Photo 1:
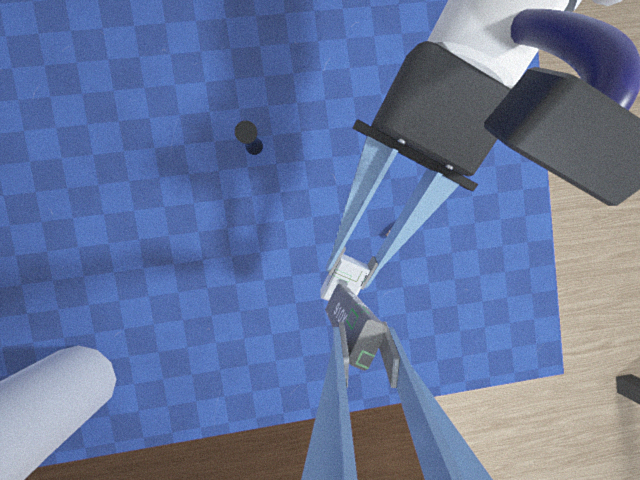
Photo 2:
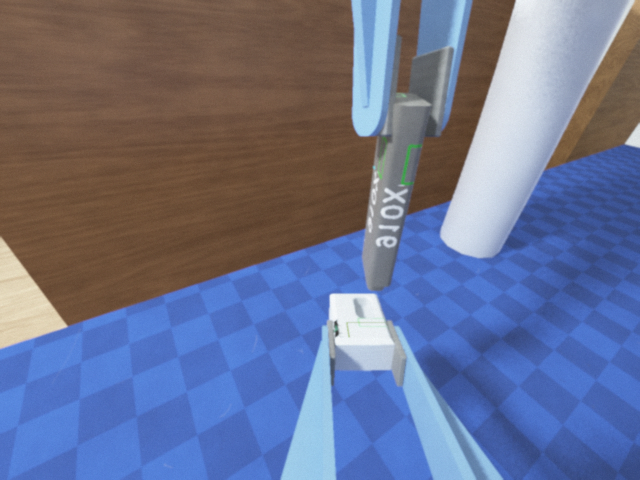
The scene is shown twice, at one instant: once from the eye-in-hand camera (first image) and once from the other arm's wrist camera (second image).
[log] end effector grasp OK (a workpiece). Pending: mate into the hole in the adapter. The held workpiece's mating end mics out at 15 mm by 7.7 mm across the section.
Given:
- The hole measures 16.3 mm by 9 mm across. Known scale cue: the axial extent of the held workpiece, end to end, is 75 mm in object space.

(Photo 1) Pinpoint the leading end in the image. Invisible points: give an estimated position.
(335, 297)

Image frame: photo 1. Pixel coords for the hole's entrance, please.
(338, 289)

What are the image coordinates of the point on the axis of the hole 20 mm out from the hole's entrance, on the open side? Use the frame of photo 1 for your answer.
(341, 302)

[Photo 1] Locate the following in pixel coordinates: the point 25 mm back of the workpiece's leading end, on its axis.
(343, 308)

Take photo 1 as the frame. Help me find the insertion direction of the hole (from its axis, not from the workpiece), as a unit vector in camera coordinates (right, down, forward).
[-0.02, -0.26, 0.96]

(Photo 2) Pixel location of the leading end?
(373, 279)

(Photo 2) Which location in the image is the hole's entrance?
(364, 306)

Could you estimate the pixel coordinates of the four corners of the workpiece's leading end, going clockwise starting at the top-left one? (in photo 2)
(364, 269), (379, 269), (384, 291), (367, 290)

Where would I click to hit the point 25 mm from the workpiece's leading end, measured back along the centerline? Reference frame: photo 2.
(381, 235)

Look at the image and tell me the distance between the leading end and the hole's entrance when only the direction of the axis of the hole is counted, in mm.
14.9 mm

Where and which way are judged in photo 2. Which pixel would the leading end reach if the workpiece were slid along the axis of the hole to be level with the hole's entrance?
(370, 306)

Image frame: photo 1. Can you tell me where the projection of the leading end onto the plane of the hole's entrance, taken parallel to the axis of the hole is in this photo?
(334, 288)

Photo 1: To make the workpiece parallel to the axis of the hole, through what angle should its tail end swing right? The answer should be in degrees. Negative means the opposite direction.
-8

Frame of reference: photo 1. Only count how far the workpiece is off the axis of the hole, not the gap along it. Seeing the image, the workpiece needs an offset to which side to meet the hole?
The right

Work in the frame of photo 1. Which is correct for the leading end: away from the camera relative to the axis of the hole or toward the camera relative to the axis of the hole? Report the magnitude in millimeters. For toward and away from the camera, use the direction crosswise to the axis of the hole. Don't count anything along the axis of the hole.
toward, 1.5 mm

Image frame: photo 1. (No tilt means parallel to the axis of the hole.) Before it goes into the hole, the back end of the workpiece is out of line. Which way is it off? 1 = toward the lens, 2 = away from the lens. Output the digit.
1

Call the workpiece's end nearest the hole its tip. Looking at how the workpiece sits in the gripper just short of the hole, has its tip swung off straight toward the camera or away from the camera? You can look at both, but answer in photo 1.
Its tip has swung 10° away from the camera.

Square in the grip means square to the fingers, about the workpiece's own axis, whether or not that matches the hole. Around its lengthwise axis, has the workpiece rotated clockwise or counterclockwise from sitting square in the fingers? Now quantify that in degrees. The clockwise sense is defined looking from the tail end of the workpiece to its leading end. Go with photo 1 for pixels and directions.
clockwise, 26°

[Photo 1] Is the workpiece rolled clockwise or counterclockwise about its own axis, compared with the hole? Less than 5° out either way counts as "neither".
neither
